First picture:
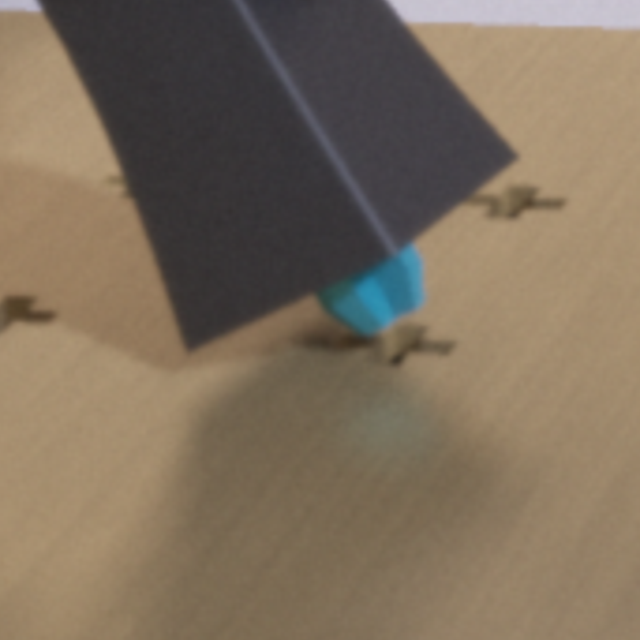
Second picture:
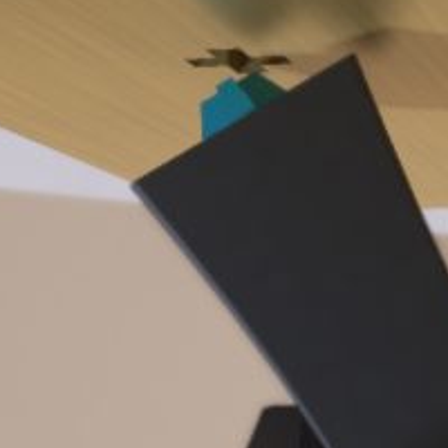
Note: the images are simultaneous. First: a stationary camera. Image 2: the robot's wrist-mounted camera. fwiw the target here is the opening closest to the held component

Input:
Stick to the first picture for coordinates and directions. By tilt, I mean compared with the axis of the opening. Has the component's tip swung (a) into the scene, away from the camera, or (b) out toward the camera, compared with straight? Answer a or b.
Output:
b
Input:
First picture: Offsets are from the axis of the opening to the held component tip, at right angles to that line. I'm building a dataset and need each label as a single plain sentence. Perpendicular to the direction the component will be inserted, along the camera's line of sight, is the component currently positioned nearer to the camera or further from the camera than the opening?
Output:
It is positioned nearer to the camera.
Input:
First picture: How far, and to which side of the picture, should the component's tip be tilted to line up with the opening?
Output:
27° to the left
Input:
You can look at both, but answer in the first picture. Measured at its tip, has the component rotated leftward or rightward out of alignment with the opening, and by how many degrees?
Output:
Rightward, 27°
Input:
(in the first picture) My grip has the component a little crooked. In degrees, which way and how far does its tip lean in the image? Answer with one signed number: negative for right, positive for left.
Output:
-27°
